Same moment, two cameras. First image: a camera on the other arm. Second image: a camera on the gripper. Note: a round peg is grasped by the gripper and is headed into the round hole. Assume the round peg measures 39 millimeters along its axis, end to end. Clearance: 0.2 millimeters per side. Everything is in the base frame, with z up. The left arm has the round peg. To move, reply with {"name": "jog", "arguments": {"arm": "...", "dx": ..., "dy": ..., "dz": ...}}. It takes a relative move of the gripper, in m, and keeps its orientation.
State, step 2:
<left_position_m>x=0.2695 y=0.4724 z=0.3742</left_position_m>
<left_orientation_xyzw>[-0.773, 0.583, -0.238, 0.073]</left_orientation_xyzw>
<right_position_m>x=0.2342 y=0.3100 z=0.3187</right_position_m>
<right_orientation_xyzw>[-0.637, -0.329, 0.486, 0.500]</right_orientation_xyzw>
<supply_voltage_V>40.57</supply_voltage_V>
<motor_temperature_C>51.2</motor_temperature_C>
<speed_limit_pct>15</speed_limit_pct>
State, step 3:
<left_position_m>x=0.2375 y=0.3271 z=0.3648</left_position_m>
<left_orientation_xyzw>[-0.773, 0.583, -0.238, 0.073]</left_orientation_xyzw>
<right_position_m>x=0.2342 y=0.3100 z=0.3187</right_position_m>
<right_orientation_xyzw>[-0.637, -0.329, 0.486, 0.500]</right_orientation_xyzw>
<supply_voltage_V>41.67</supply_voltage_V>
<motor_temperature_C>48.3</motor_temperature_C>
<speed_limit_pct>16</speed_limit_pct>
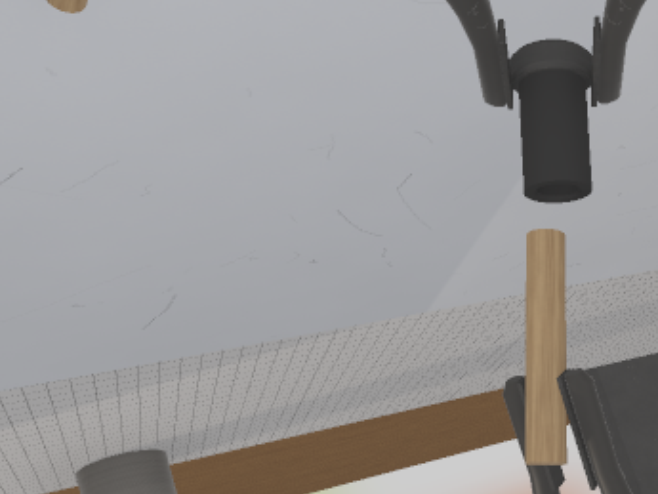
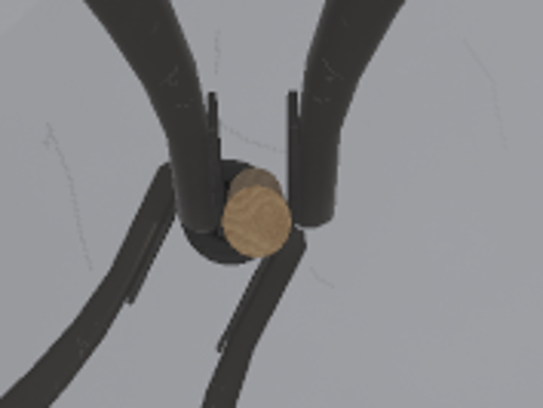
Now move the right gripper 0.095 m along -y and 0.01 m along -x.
{"name": "jog", "arguments": {"arm": "right", "dx": -0.0100, "dy": -0.0950, "dz": 0.0000}}
